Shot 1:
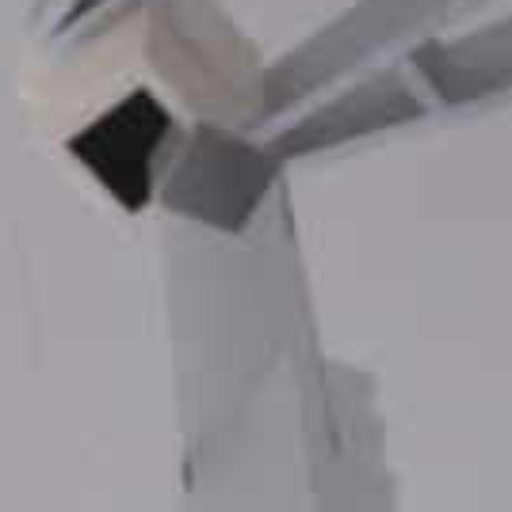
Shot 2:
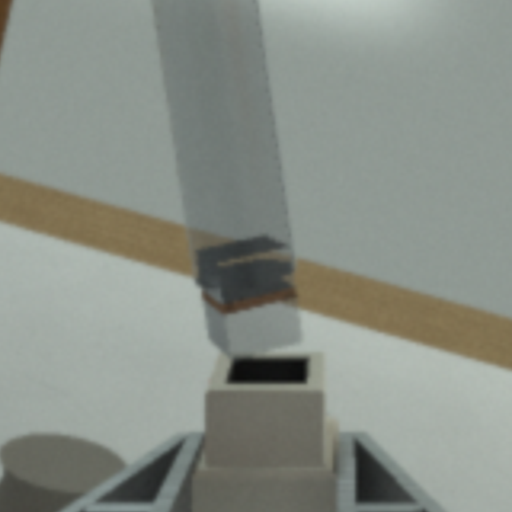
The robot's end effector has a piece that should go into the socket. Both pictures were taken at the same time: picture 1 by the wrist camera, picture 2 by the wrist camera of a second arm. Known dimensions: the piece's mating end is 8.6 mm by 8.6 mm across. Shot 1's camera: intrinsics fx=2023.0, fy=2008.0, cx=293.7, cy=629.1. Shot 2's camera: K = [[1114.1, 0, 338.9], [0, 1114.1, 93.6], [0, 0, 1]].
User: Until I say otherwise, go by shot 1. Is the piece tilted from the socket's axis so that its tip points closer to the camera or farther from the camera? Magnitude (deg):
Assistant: 6 degrees closer
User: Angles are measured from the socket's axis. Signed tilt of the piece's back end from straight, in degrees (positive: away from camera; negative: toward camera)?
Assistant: +6°
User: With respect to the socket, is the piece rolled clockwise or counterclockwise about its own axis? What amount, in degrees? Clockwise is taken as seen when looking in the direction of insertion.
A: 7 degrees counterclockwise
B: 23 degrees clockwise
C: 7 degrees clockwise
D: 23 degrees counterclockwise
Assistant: D
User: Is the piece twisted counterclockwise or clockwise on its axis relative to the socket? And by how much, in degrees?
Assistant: 23 degrees counterclockwise
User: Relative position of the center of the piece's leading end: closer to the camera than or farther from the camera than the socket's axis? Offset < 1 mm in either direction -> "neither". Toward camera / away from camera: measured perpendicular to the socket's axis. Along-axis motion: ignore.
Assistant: Closer
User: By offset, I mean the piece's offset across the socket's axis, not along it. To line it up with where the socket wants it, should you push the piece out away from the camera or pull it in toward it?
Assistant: Push out
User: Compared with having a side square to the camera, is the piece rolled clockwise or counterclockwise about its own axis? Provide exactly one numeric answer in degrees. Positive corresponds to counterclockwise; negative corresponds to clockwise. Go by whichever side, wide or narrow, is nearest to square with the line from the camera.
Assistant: -35
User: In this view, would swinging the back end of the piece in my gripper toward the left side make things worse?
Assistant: No
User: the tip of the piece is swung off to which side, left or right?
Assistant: left
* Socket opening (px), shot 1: x=137, y=151
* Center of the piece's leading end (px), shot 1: x=212, y=140
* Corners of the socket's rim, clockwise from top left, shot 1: x=62, y=144, x=142, y=84, x=211, y=158, x=131, y=215
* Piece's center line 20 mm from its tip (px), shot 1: x=232, y=278
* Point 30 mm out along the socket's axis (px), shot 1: x=127, y=329
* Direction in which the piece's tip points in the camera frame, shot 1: [-0.11, -0.74, 0.67]
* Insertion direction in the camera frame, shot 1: [-0.03, -0.67, 0.74]
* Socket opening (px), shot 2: x=268, y=370
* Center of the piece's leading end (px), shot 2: x=255, y=342
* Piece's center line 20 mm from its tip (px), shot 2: x=230, y=172
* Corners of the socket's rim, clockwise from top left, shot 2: x=232, y=356, x=309, y=356, x=307, y=384, x=224, y=384
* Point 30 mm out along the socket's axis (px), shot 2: x=266, y=127
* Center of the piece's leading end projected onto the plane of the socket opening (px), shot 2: x=256, y=395
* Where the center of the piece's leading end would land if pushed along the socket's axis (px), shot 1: x=212, y=108
